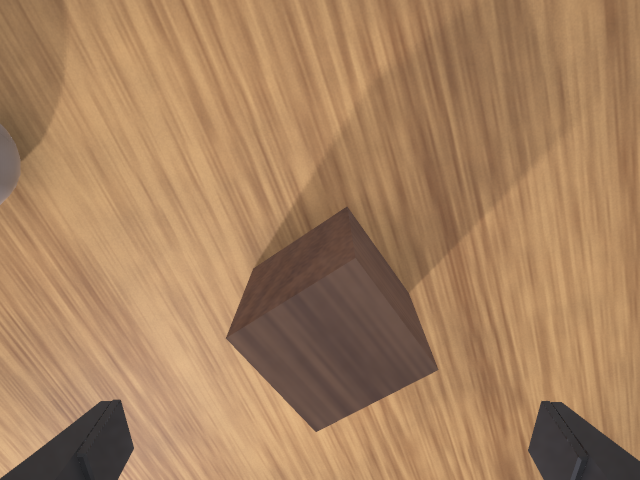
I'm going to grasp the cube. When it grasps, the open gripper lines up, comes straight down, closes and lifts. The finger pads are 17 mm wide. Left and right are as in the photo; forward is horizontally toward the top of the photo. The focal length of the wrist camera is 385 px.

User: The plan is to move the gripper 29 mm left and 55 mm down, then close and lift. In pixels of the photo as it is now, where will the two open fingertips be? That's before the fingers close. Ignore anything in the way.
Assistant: (120, 305) and (384, 305)

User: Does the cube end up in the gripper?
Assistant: No
